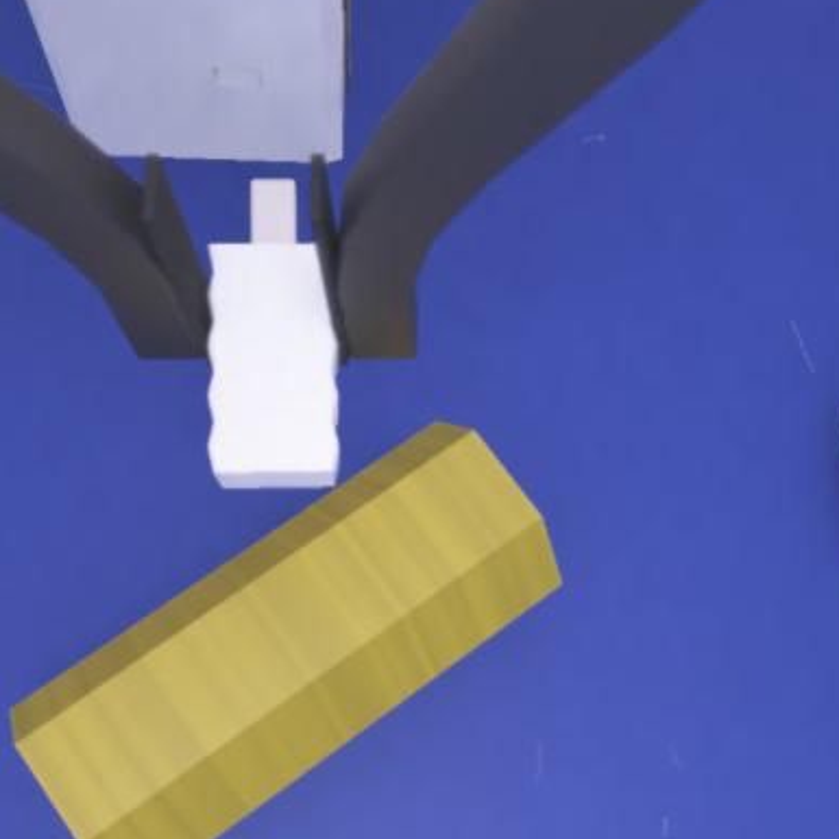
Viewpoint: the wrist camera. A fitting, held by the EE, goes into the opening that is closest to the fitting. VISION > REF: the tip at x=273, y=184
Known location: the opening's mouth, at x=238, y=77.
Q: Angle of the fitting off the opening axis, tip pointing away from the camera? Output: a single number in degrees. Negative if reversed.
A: -8

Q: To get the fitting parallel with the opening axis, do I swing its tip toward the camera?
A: no

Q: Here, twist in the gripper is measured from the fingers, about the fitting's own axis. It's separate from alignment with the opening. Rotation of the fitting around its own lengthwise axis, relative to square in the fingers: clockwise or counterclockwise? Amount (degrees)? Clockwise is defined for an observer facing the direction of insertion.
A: 4° clockwise

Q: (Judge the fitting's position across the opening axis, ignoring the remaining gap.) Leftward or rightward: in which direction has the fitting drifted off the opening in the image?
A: Rightward

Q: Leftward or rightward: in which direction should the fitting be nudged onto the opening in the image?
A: Leftward

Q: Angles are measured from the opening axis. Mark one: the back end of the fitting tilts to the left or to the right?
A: right

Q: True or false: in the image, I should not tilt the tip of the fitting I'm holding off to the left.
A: True

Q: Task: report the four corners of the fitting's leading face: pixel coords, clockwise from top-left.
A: x=250, y=179, x=294, y=179, x=295, y=190, x=252, y=190

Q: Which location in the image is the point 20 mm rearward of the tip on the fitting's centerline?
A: x=275, y=369

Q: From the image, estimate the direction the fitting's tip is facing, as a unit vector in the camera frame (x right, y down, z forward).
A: [-0.03, -0.99, 0.15]

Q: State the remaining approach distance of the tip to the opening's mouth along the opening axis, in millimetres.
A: 12 mm

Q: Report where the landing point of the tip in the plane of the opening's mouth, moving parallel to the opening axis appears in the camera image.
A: x=278, y=83
